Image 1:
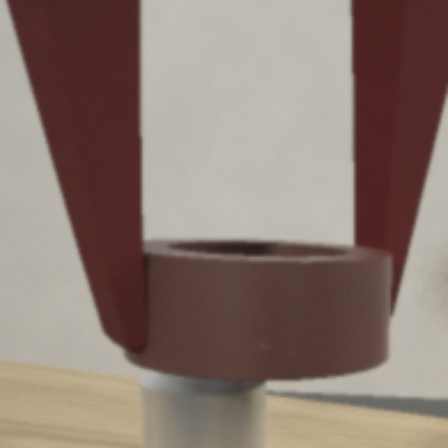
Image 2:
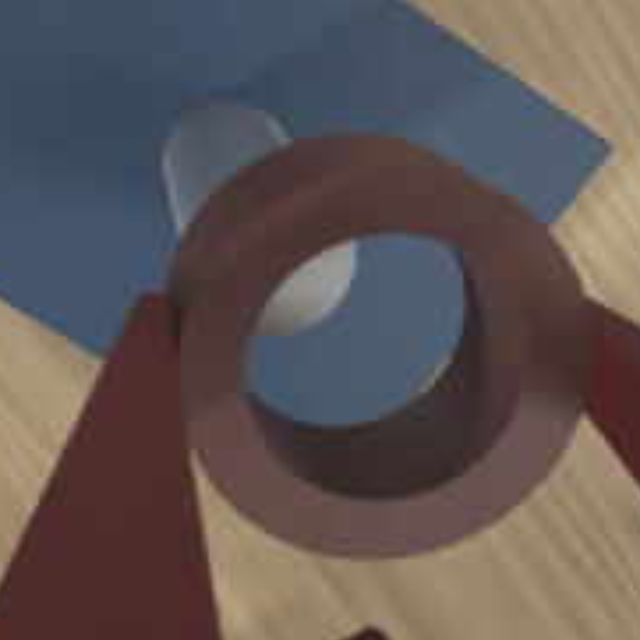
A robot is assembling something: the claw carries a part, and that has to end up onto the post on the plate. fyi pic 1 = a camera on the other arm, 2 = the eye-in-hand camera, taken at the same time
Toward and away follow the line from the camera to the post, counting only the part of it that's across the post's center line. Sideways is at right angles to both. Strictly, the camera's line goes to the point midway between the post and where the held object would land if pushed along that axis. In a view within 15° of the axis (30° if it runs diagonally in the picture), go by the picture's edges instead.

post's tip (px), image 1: (204, 379)
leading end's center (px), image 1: (260, 353)
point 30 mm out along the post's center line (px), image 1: (200, 221)
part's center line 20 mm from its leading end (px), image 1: (260, 249)
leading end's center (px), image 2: (343, 311)
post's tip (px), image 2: (272, 259)
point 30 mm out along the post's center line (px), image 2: (316, 351)
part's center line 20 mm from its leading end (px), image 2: (386, 370)
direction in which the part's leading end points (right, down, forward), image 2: [-0.04, -0.21, 0.98]
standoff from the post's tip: 5.2 mm
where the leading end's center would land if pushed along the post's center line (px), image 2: (334, 297)
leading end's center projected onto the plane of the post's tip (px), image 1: (260, 380)
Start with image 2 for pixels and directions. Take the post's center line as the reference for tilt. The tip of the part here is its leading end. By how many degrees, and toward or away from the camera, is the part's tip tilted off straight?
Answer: 2 degrees, away from the camera.
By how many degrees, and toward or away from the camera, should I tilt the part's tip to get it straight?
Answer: 2 degrees, toward the camera.
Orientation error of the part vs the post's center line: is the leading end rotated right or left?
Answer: left
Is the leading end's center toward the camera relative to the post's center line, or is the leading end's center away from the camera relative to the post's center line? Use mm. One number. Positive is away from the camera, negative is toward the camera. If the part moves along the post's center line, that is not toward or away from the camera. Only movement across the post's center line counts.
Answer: 9.3
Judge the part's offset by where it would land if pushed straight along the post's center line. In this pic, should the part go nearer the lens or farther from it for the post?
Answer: Nearer
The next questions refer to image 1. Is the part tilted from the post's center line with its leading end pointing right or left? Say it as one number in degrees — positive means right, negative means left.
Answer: 0
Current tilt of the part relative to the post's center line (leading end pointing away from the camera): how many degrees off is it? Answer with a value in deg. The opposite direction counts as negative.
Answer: -3
